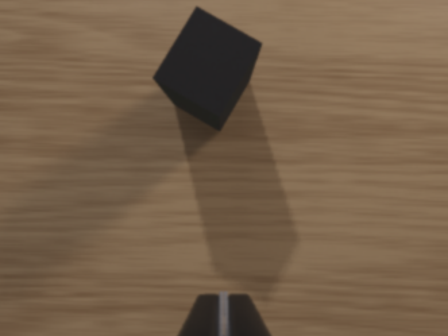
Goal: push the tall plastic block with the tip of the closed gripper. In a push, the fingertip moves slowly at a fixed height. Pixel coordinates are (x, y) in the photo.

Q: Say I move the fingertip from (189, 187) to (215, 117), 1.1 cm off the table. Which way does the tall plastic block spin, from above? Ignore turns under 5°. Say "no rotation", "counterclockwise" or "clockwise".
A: counterclockwise
